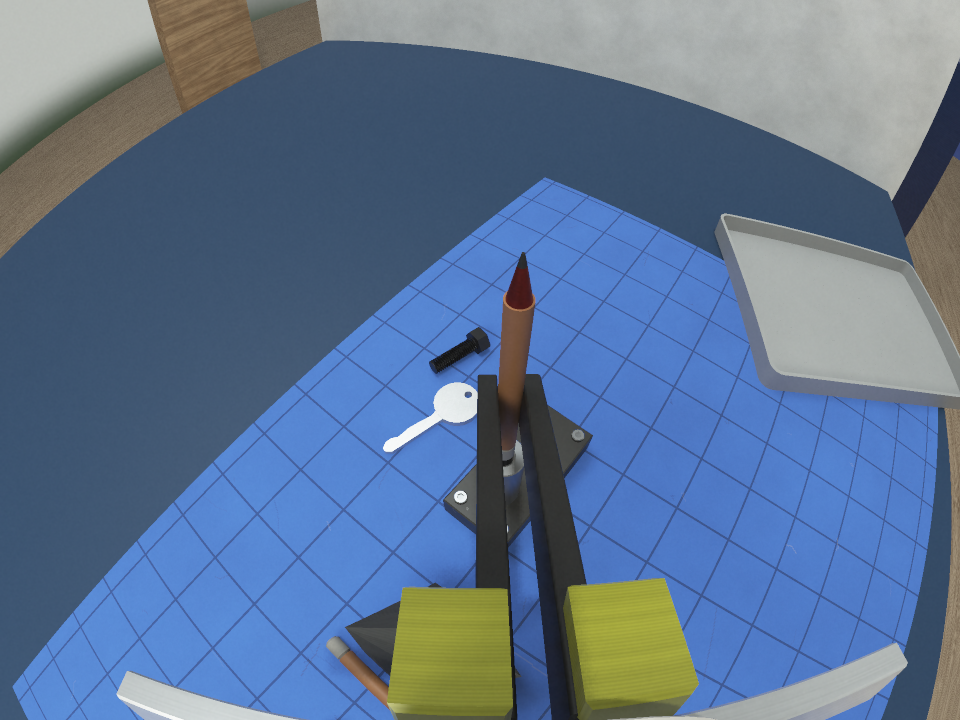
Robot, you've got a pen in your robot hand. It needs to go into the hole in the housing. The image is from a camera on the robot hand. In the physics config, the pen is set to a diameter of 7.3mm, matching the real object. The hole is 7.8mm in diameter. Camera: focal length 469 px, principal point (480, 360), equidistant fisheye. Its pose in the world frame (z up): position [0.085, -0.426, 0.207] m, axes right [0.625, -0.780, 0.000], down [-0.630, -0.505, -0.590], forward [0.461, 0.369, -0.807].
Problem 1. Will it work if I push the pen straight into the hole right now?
Yes. It's lined up and straight, so slide it straight in.

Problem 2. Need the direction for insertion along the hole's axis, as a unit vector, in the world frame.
[0.00, 0.00, -1.00]

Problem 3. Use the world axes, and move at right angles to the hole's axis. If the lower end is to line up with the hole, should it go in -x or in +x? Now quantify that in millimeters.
-x, 0.1 mm

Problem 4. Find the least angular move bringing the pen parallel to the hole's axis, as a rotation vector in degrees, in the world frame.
[0, 0, 0]

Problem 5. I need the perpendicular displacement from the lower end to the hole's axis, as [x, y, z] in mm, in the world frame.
[-0.1, 0.1, 0.0]
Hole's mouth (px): (503, 455)
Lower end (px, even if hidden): (504, 452)
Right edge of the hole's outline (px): (514, 456)
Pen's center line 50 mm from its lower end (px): (512, 374)
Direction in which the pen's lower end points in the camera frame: [0.00, 0.59, 0.81]
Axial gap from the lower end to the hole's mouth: 2.6 mm
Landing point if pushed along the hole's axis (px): (503, 455)
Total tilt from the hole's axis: 0°
